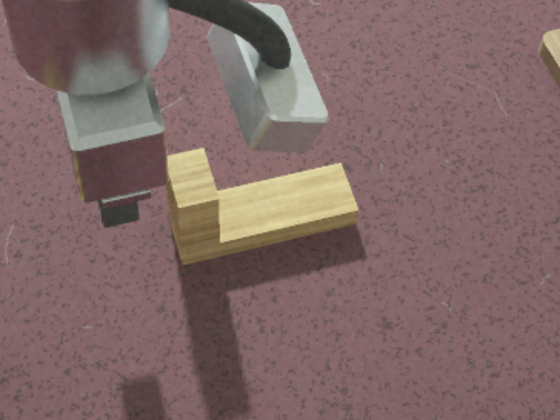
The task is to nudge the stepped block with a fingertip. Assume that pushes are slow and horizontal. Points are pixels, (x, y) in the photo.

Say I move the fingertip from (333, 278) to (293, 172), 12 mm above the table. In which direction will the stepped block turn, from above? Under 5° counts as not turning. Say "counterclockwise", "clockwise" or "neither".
counterclockwise
